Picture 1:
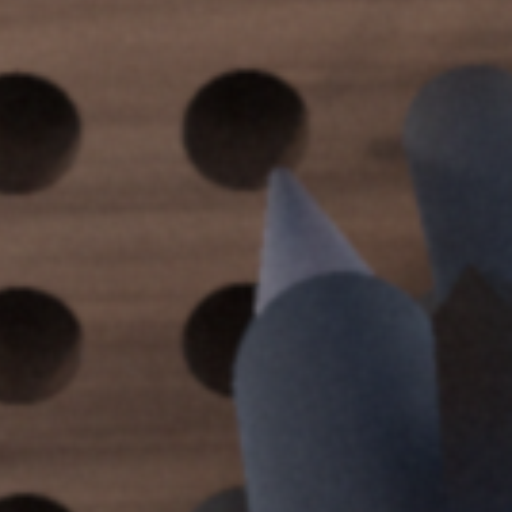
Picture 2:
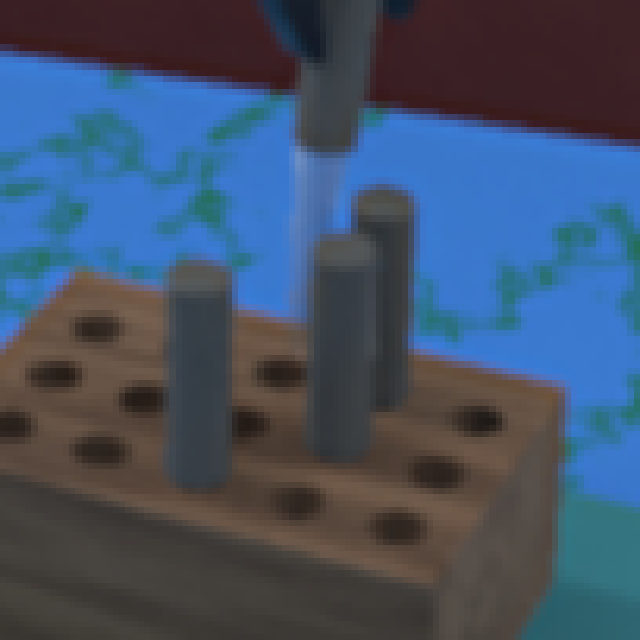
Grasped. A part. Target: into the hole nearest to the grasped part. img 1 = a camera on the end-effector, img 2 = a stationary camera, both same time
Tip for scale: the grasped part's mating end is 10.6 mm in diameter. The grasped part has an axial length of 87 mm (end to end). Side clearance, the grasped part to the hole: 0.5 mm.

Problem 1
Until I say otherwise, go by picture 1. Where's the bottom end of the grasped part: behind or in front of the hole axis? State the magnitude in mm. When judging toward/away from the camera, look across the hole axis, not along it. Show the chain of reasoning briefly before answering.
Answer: Picture 1: tip at (281, 180), hole at (246, 130)
Picture 2: tip at (292, 354), hole at (281, 372)
Let g be the gap along the axis, d the offset away from picture 1's camera, and s the offset to the right in picture 1
s ≈ 2.9 mm
In picture 1 it looks 4.2 mm out along the axis: 0.4 g + 0.91 d - 0.02 s = 4.2
In picture 2 it looks 3.7 mm out along the axis: 0.85 g - 0.49 d - 0.18 s = 3.7
Solving: g = 6.1 mm, d = 2.0 mm
So: 2.0 mm behind
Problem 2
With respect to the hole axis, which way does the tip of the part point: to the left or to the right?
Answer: Left
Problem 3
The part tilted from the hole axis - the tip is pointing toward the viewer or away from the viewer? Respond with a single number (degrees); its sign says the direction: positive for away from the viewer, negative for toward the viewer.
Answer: 10
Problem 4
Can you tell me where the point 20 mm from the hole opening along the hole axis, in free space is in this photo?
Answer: (247, 238)
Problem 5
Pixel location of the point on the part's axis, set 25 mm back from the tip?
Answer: (309, 274)
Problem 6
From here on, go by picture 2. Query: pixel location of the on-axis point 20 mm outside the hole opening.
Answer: (283, 284)
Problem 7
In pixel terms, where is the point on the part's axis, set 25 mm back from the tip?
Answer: (310, 235)
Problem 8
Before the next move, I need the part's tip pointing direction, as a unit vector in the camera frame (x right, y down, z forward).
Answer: [-0.11, 0.93, 0.34]
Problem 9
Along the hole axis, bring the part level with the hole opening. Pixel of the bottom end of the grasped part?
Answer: (292, 380)
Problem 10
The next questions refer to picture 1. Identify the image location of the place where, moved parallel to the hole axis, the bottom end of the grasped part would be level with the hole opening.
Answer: (280, 149)
